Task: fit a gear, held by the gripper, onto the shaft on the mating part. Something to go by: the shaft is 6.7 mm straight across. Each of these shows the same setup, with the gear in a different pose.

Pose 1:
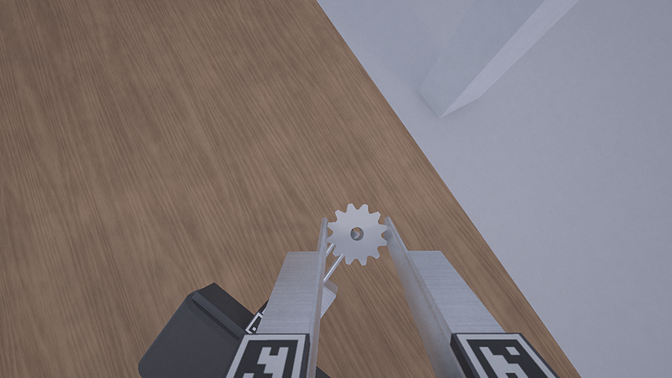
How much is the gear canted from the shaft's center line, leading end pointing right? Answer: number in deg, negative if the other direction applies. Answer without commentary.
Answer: 0
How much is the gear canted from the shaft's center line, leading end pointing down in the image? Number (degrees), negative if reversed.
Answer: 0

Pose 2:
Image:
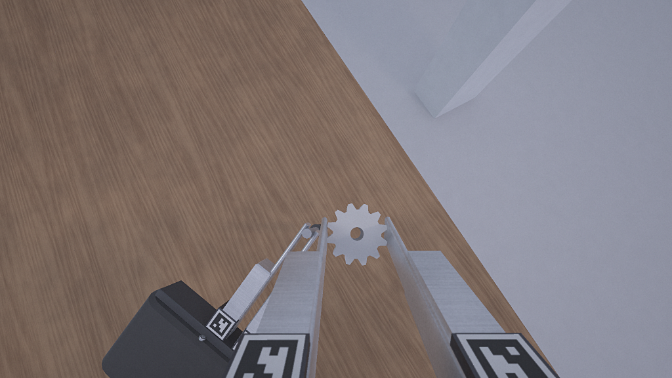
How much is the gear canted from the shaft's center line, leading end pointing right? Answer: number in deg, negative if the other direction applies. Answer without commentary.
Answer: 0
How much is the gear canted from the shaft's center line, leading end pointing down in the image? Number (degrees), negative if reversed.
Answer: 0

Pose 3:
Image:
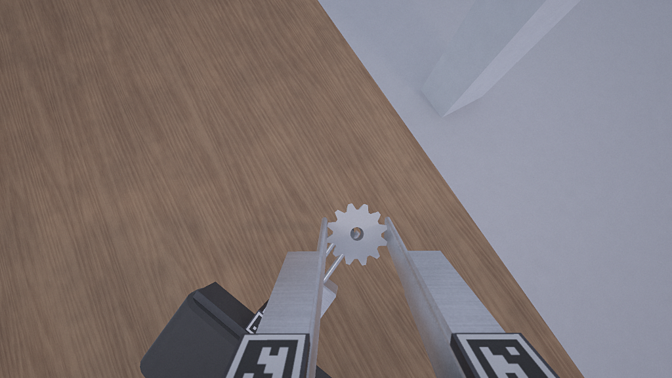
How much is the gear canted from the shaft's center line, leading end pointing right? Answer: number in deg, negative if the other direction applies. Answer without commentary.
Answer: -1
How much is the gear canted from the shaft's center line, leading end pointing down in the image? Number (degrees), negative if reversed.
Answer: 0

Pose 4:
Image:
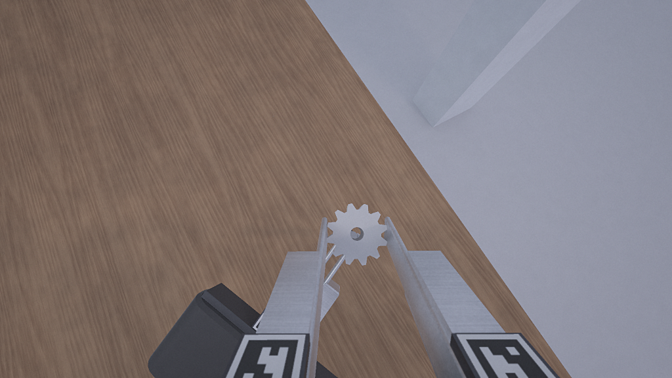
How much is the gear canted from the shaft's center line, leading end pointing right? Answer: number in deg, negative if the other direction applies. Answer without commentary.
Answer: +1
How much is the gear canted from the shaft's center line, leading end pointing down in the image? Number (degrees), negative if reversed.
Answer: -2

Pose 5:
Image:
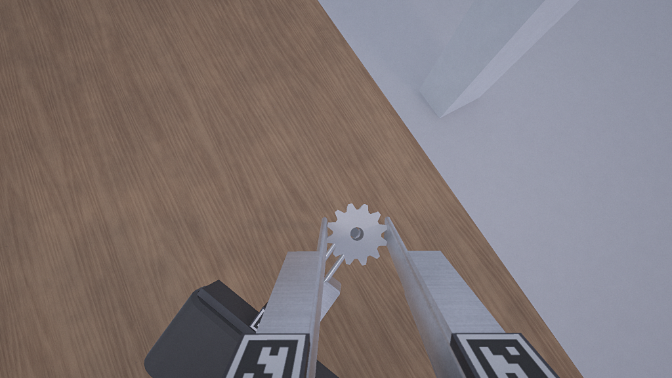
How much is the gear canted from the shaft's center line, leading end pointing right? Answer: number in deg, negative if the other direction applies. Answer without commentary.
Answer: 0
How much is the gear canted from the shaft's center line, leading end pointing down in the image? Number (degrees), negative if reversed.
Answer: 0

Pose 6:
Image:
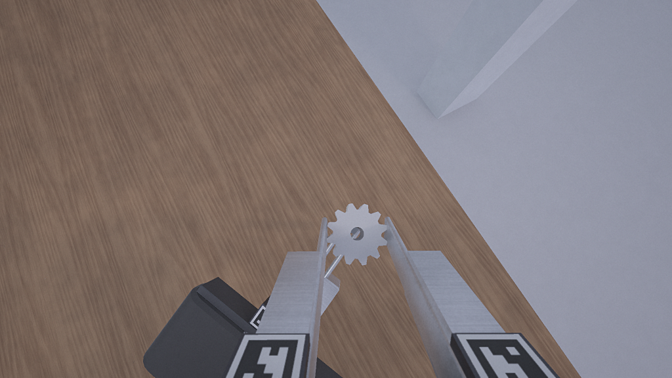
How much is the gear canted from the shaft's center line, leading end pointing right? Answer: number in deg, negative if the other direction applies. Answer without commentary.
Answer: -1
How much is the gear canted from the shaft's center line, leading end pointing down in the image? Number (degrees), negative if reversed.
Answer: 0

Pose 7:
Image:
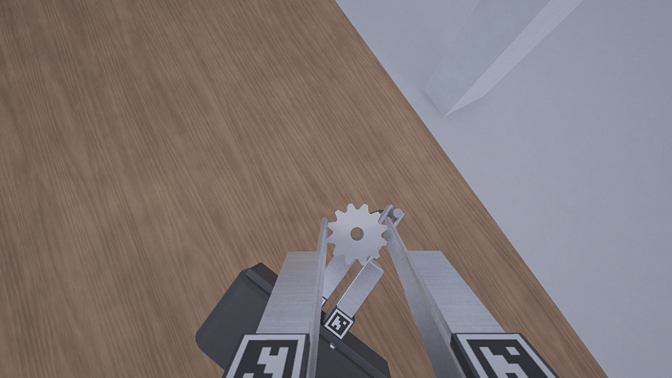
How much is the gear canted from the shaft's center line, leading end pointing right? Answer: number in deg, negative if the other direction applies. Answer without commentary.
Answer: 0
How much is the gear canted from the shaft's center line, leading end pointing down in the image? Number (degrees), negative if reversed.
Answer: 0

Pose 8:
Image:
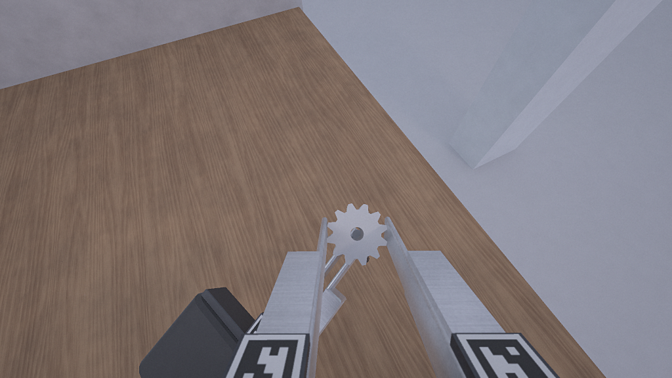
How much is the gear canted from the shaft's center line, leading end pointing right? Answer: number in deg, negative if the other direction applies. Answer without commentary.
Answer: -7
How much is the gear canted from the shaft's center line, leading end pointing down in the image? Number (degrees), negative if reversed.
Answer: -13
